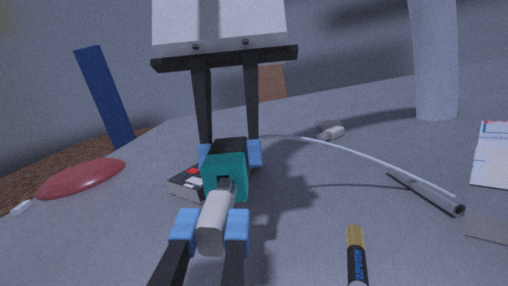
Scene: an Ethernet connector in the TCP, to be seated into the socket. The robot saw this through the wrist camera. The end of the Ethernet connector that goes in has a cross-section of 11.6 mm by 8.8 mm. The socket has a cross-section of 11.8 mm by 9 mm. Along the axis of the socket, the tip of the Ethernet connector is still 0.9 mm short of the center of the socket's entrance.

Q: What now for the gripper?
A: Tilt the Ethernet connector's back end 2.1° to the right and 6.2° nearer to the camera, pivoting on its tip. Twist it 6.1° anticlockwise, as seen from its back end. Move the Ethernet connector 1.8 mm to the left. Then push it straight in.

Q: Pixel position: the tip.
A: (226, 186)

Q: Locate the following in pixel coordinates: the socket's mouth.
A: (224, 184)

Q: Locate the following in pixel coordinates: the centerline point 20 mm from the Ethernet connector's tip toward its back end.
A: (219, 211)

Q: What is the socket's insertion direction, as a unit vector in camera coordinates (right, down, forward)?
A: [0.00, -0.35, 0.94]

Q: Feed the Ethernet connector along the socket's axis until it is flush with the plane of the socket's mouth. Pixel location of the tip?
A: (227, 185)
